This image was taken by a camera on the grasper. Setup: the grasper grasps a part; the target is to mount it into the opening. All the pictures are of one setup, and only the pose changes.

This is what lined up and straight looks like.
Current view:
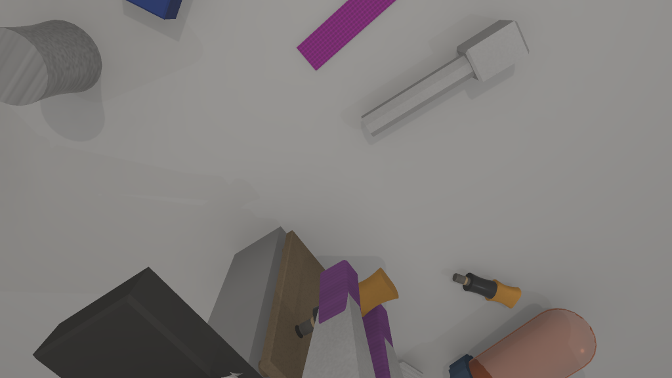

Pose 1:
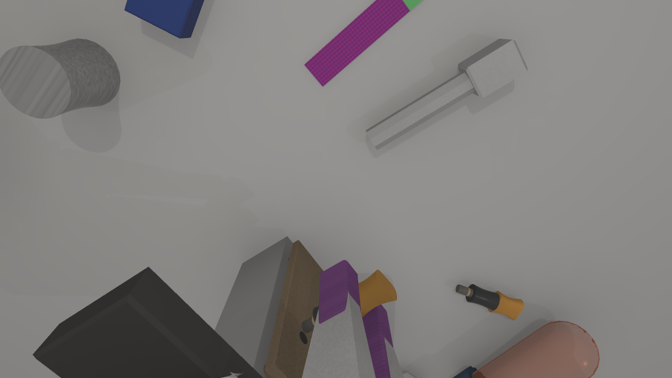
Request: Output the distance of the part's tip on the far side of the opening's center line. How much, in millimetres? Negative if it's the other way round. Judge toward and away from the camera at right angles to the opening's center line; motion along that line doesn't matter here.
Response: -1.7
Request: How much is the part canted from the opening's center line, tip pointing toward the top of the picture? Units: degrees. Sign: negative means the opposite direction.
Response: 1
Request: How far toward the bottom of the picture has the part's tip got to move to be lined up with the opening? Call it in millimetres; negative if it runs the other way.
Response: 2.7
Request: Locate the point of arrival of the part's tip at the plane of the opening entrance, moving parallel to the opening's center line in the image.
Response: [298, 331]

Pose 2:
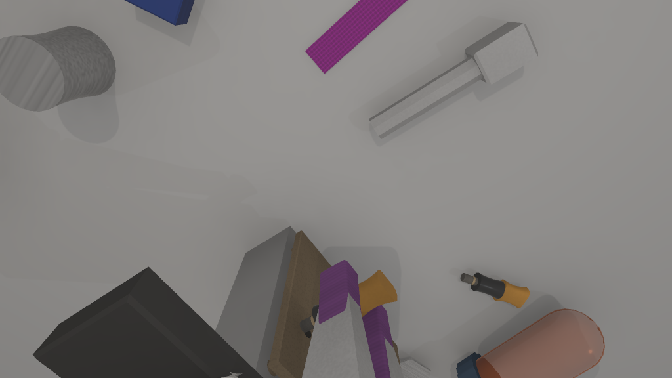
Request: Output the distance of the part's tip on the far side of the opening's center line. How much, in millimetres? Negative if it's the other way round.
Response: -1.8
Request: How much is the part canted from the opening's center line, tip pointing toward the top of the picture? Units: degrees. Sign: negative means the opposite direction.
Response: 2
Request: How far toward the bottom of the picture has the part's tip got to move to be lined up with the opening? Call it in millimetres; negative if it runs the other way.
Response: 2.0
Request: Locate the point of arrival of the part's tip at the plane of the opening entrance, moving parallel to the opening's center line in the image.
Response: [302, 327]

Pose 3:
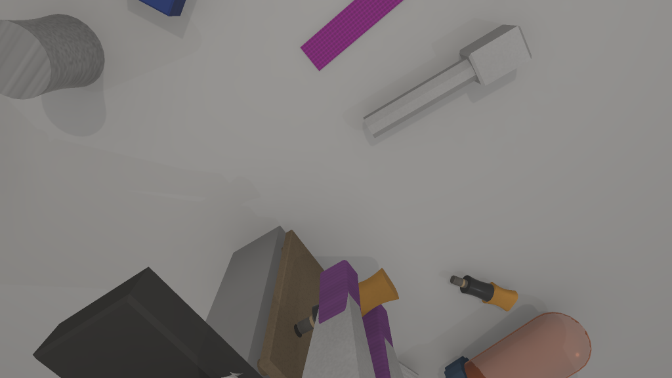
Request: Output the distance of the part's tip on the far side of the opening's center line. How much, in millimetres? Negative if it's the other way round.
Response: -1.2
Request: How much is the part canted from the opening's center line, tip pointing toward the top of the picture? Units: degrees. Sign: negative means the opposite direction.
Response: 1
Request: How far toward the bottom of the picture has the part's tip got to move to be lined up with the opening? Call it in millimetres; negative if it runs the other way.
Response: 0.4
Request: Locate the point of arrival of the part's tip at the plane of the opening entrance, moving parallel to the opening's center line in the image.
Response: [296, 330]

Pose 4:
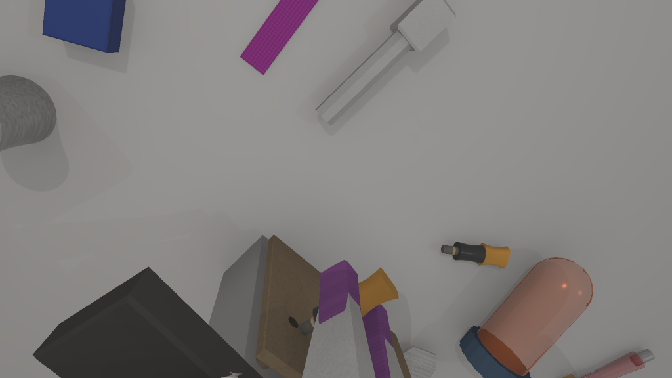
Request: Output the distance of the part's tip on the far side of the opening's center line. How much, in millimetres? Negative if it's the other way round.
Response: 0.4
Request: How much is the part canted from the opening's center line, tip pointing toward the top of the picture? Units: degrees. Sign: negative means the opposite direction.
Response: 13
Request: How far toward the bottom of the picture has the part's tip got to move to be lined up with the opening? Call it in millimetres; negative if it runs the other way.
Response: -3.8
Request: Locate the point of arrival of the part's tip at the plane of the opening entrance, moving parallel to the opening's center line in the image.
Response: [301, 330]

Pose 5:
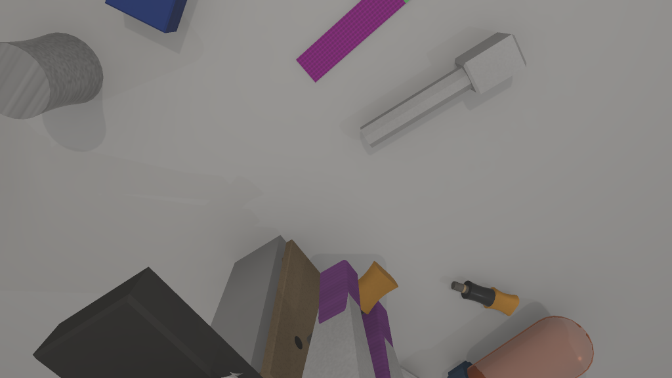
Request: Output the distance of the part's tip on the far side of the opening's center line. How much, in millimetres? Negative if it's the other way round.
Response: -2.5
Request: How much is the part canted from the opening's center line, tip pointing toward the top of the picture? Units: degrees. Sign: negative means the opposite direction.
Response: -13
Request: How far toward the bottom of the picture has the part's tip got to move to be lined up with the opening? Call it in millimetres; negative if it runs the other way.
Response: -1.8
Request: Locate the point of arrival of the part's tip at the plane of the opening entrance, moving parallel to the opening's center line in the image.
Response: [297, 349]

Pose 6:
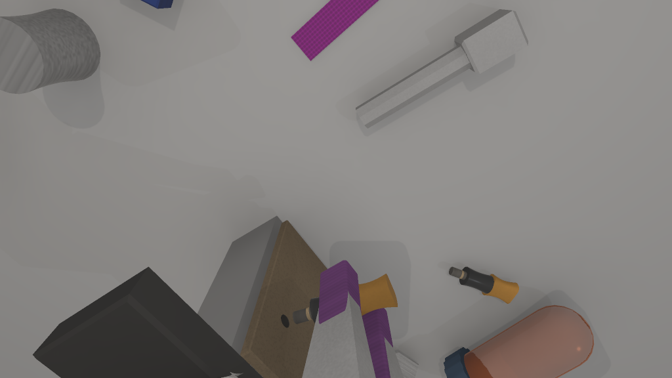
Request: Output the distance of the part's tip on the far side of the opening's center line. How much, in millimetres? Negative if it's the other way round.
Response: -1.3
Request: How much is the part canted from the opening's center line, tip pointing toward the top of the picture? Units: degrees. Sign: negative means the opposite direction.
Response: 10
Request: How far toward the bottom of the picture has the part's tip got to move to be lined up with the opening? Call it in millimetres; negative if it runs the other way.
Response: -0.5
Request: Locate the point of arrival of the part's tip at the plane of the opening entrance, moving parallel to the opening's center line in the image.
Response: [284, 323]

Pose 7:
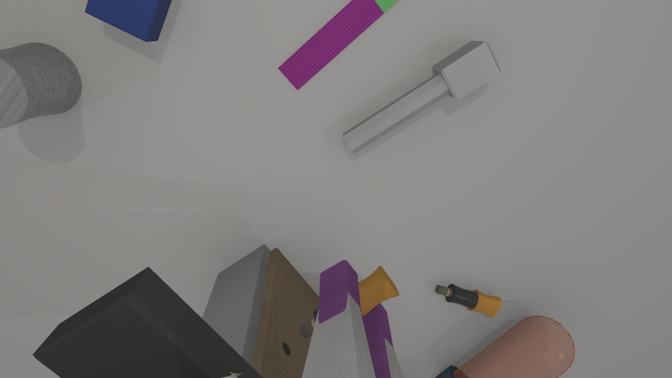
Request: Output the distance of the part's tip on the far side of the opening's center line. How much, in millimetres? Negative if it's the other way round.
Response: -1.4
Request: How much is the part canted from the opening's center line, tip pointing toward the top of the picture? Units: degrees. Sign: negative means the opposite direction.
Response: 0
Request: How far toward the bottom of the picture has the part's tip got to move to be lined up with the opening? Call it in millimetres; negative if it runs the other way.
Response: 1.7
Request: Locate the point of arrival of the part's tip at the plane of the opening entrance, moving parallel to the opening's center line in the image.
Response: [282, 345]
